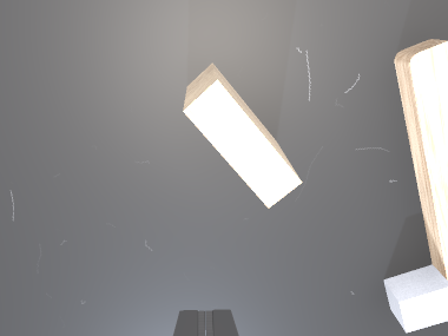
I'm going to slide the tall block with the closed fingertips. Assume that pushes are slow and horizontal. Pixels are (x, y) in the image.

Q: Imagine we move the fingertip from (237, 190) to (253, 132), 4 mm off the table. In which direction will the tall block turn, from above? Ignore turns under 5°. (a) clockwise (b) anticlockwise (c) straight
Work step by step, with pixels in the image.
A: In the image, it goes mostly up.
The center of mass is at (237, 128). Projected to the push's height, it's at (233, 115).
The push's line passes right of the center of mass.
Pushing up, right of the center of mass, turns it counterclockwise.
Answer: b
